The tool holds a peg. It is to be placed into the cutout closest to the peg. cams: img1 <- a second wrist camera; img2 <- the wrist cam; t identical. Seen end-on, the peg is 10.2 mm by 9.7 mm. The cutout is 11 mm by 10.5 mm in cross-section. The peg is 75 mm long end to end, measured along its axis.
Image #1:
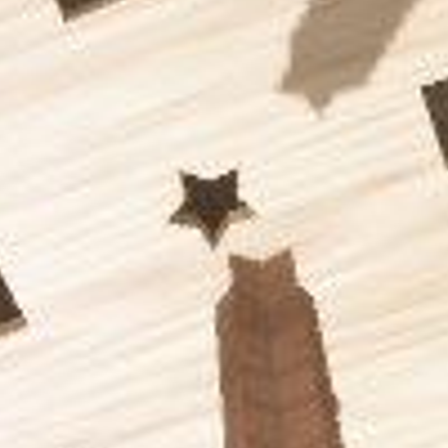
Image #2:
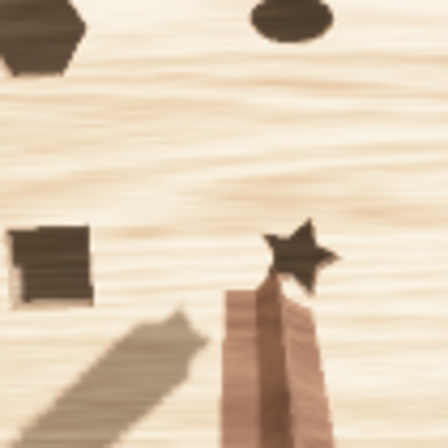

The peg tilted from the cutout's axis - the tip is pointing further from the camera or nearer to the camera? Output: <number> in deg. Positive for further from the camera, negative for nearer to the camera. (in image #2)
0
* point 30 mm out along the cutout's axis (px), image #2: (308, 330)
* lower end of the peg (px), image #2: (265, 313)
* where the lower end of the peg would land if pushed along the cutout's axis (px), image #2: (262, 259)
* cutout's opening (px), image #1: (212, 206)
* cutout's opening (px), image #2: (297, 259)
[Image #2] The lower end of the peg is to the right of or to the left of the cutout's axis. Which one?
left
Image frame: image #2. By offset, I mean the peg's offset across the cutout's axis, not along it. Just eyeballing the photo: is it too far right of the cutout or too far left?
It's too far left.
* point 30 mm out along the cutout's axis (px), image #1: (222, 334)
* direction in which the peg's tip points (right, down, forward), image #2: [0.01, -0.38, 0.92]
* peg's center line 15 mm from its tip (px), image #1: (273, 363)
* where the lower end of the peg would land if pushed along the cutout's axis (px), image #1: (249, 193)
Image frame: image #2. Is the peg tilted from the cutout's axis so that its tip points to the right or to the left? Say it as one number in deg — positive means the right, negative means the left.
0
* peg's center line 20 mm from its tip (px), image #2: (268, 373)
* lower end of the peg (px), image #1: (262, 287)
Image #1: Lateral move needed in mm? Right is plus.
-4.4 mm
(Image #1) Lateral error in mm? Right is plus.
4.4 mm
